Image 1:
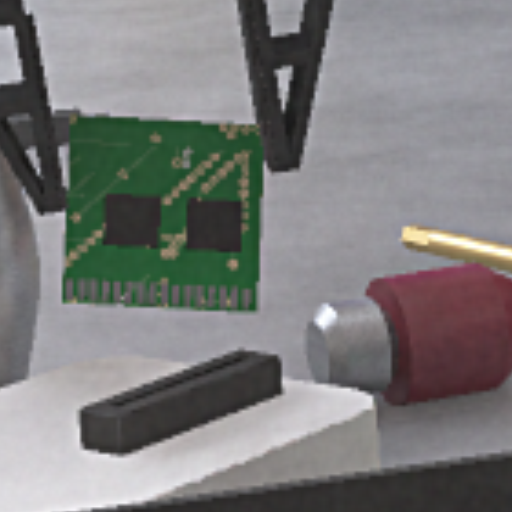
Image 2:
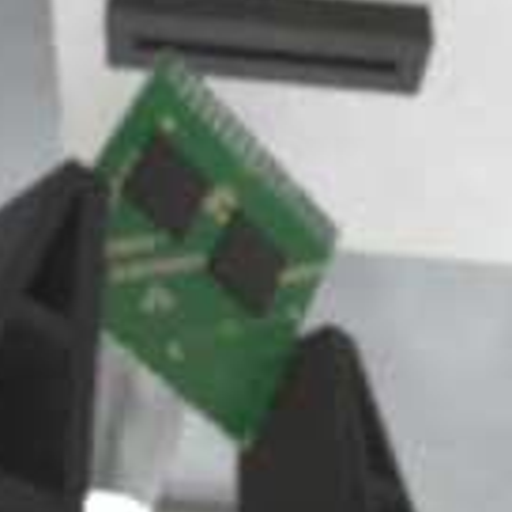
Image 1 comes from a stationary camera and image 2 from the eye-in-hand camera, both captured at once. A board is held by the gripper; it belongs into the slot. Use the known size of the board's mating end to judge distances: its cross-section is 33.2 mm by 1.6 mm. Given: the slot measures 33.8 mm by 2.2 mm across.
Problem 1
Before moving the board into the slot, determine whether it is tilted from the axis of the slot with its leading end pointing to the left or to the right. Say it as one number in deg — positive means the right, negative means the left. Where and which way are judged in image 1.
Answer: -8
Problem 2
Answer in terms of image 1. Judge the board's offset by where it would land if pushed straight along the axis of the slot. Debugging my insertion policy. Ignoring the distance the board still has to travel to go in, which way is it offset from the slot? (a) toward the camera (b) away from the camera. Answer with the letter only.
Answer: b
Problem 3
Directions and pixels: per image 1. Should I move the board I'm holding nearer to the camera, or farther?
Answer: I should move it nearer.
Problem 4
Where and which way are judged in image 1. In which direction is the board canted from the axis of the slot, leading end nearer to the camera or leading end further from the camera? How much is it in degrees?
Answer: 20 degrees nearer
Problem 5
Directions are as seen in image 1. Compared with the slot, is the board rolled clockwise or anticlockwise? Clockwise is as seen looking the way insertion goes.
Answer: clockwise
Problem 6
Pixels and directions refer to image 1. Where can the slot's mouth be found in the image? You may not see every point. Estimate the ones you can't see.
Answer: [181, 381]
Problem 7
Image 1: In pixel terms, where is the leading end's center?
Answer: [159, 307]
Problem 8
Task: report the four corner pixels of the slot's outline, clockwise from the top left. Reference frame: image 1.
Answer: [108, 405], [241, 356], [250, 357], [117, 407]
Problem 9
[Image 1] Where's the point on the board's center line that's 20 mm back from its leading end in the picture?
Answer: [164, 190]
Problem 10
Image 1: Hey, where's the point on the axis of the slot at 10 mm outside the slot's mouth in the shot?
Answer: [176, 324]
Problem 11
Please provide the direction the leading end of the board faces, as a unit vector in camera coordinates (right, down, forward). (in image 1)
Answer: [-0.04, 1.00, -0.01]
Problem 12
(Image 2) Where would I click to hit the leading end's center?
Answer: [258, 145]
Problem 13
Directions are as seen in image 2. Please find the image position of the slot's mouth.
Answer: [266, 55]
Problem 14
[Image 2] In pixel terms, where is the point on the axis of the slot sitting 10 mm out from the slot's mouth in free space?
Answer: [264, 109]
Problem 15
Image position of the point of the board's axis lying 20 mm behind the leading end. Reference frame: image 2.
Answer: [190, 276]
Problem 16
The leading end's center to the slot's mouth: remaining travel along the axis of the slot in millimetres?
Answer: 12.4 mm
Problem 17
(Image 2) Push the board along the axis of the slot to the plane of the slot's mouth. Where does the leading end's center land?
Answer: [261, 77]
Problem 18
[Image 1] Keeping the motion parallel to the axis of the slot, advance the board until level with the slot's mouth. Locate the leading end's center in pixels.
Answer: [165, 378]
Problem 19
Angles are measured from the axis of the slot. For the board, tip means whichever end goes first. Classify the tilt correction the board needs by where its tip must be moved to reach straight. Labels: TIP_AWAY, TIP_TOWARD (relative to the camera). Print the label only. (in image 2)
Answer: TIP_AWAY
